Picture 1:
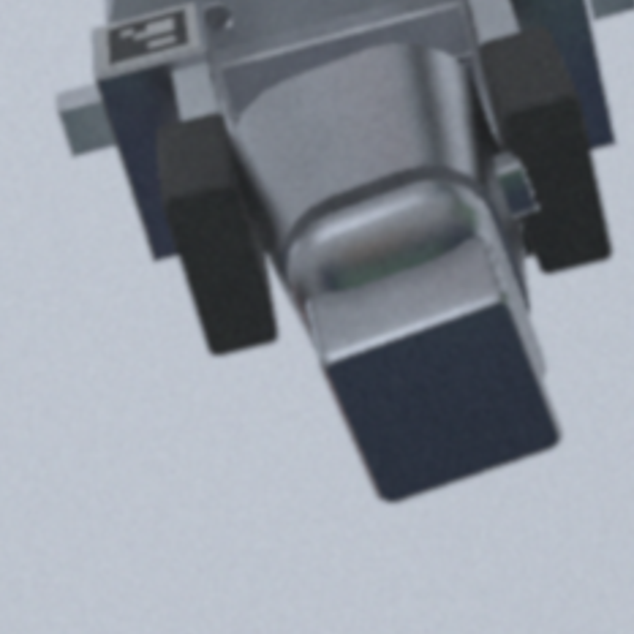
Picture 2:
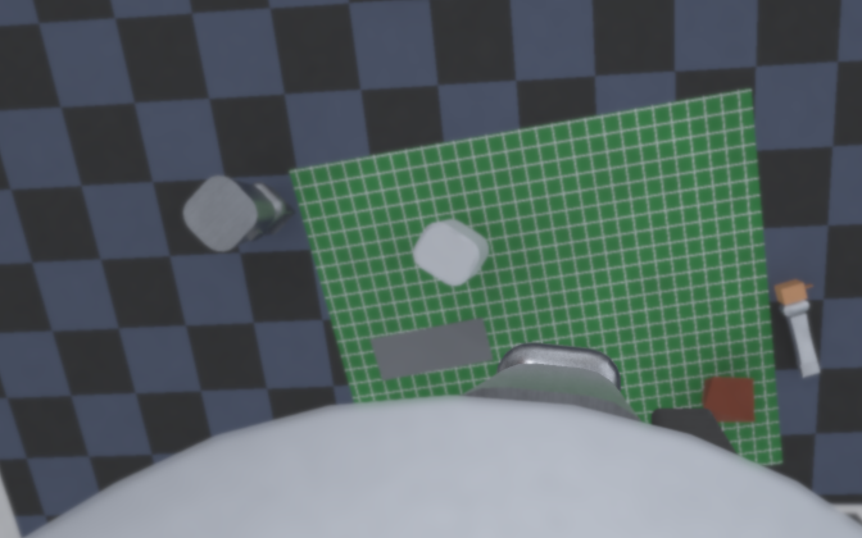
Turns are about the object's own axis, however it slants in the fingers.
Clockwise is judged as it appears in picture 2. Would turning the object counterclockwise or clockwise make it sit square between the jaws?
counterclockwise
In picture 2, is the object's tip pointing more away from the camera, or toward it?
away
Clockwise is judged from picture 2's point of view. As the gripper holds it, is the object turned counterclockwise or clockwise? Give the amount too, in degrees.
clockwise, 6.1 degrees
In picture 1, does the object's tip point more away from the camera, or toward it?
toward
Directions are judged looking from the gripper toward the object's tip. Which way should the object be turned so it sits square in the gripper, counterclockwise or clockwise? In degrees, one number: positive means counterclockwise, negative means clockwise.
6.1
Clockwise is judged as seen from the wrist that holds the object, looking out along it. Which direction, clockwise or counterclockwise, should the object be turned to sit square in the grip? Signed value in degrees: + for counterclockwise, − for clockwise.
6.1
